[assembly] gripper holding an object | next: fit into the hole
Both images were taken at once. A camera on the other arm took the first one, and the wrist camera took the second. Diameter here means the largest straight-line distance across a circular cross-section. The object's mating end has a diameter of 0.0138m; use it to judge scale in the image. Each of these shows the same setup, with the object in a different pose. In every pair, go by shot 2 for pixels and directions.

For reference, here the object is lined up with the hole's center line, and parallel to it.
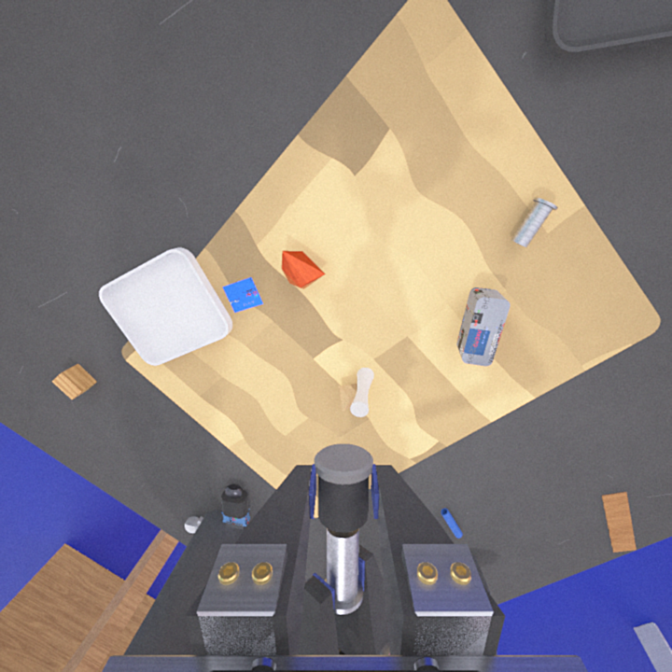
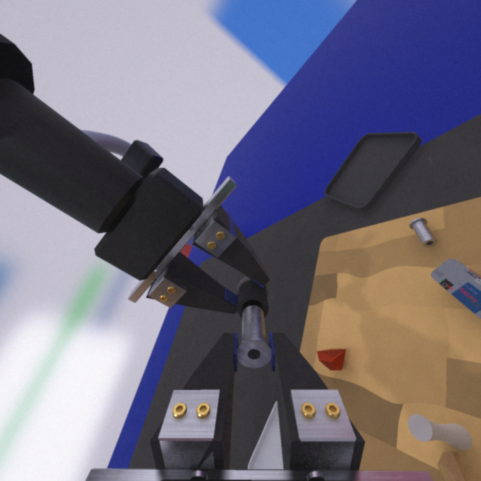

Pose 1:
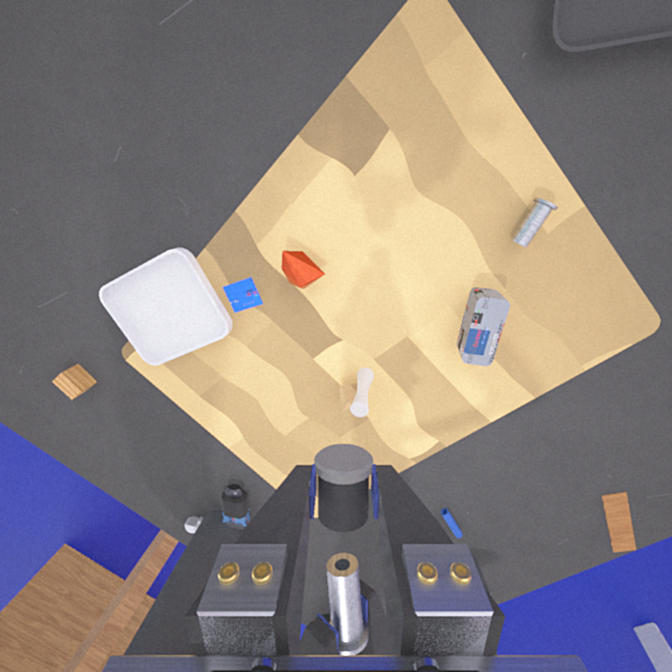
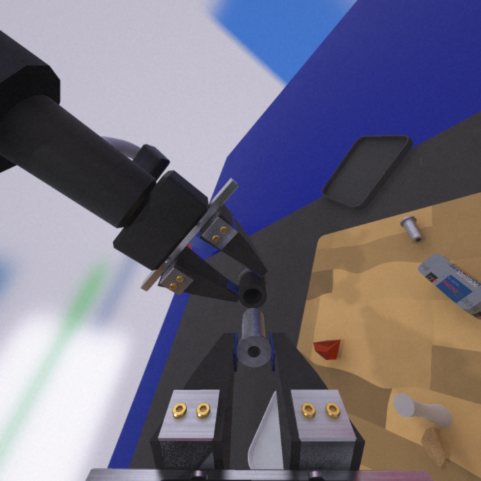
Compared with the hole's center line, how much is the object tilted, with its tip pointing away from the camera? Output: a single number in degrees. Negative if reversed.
+7
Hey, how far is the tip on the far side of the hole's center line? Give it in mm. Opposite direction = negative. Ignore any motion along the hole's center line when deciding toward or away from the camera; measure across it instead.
0
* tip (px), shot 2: (253, 317)
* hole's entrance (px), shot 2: (252, 296)
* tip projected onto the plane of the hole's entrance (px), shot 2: (252, 297)
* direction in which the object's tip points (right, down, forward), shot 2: [0.02, -0.23, 0.97]
